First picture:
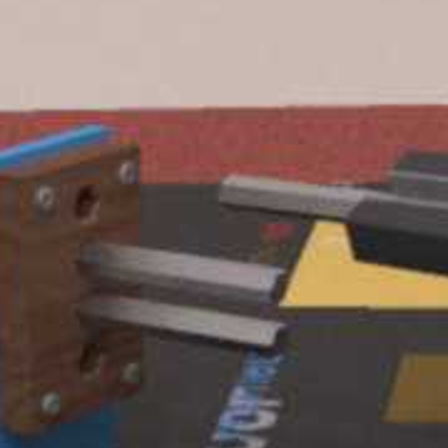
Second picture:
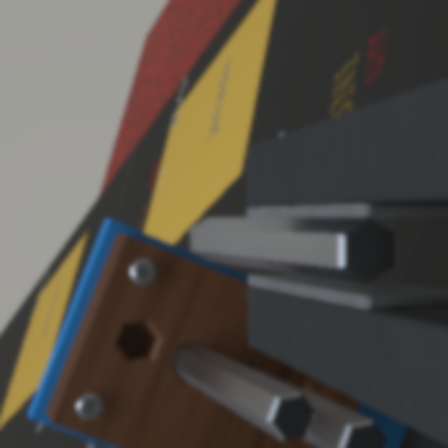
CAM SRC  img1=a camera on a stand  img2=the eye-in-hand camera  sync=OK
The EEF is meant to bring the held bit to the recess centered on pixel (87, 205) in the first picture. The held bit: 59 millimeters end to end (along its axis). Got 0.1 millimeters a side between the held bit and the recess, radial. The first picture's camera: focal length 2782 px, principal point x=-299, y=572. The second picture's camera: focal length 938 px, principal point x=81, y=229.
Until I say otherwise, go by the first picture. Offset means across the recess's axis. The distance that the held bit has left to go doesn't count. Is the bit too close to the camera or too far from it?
Too far
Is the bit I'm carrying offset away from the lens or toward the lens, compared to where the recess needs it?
It's offset away from the lens.
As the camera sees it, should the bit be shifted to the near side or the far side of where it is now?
the near side
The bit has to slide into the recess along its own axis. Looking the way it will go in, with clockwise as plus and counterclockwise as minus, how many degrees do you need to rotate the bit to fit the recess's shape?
+22.7°
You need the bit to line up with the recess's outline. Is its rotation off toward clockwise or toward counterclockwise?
It's off toward counterclockwise.
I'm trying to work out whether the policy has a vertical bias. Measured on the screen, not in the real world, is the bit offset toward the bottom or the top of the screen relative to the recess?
Top
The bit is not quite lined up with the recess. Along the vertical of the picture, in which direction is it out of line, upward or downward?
Upward
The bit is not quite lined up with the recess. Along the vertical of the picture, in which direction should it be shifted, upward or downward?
Downward
